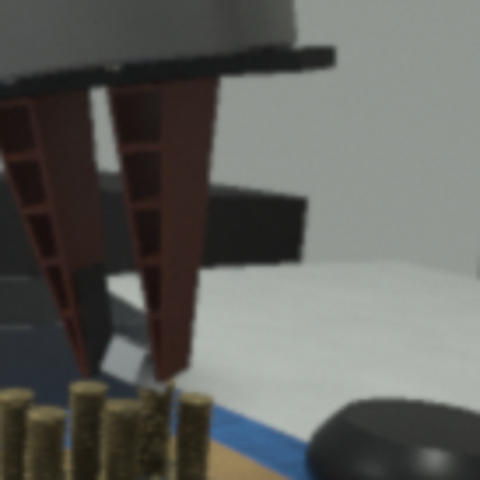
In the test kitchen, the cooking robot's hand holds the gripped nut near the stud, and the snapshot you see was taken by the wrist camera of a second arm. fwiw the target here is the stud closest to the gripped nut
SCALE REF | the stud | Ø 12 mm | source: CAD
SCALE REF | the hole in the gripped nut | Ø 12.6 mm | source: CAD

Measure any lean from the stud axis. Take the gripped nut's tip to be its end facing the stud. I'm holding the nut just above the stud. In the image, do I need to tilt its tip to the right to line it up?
Yes
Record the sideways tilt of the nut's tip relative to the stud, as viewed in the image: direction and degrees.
Left, 18.2°
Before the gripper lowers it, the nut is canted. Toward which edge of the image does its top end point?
Right
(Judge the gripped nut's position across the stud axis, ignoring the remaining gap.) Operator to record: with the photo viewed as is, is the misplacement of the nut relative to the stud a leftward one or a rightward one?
Rightward
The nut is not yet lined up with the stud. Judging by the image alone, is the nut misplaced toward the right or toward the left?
Toward the right
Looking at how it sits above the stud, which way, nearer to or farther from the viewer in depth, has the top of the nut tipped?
Away from the viewer
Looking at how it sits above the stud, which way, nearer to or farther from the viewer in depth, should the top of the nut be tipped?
Toward the viewer
